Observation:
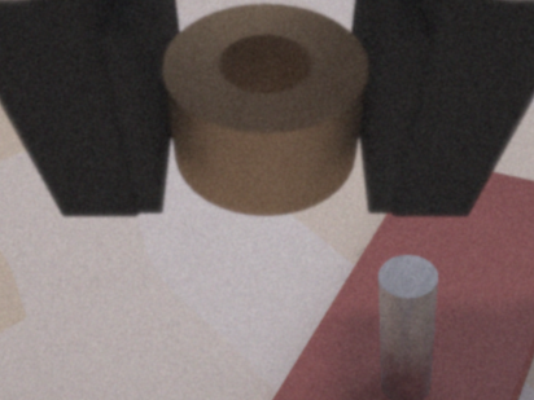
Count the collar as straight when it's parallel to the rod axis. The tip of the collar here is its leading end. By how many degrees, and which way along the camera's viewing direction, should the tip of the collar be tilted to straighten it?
7° toward the camera

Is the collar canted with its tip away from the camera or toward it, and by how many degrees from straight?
Tip away from the camera, 7°

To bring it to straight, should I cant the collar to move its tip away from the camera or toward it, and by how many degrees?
Tip toward the camera, 7°

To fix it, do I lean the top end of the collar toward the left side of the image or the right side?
Left side

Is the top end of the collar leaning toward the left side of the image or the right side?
Right side

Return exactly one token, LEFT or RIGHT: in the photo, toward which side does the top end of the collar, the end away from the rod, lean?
RIGHT

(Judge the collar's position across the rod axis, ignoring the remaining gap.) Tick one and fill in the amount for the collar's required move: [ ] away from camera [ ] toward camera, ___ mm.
Toward camera, 1.0 mm

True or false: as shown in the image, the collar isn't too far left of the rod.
False
